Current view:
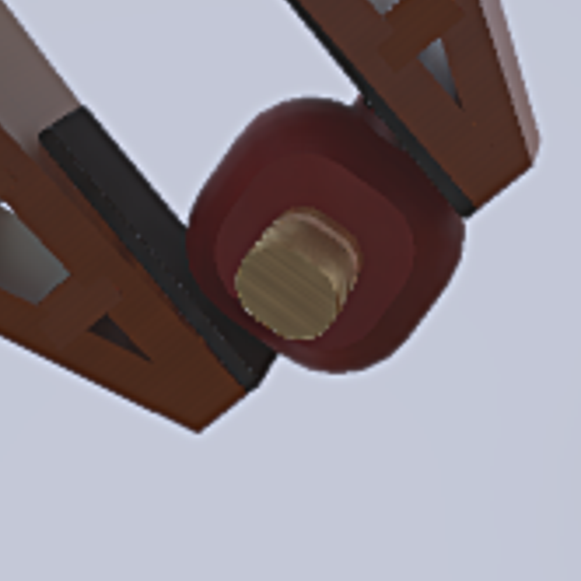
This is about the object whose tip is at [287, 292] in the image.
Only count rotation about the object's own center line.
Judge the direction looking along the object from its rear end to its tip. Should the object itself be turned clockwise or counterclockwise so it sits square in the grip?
counterclockwise
